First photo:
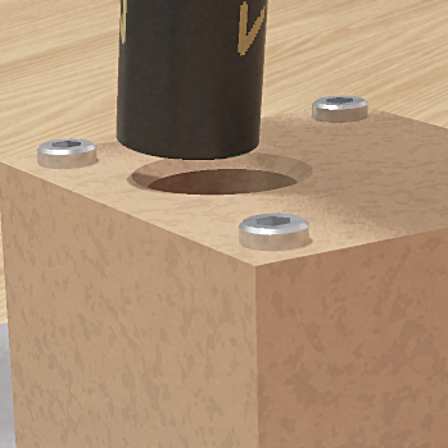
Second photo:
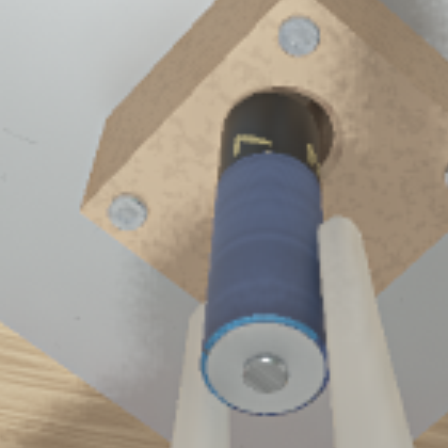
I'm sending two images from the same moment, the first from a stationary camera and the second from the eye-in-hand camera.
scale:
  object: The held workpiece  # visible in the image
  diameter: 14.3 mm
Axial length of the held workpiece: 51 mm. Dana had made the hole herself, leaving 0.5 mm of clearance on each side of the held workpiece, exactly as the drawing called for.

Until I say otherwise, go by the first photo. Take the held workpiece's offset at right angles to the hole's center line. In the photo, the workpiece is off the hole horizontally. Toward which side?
The left side
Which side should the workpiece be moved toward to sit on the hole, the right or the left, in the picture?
right
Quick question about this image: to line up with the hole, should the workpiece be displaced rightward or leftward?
It should be displaced rightward.
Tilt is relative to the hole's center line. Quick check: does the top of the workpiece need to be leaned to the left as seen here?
Yes.
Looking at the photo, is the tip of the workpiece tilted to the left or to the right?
To the left.
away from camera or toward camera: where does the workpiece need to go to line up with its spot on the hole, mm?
away from camera, 1.3 mm
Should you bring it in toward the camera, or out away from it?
Out away from it
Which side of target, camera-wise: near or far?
Near.
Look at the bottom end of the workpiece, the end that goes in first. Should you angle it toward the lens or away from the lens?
toward
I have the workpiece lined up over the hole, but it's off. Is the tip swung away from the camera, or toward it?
Away from the camera.
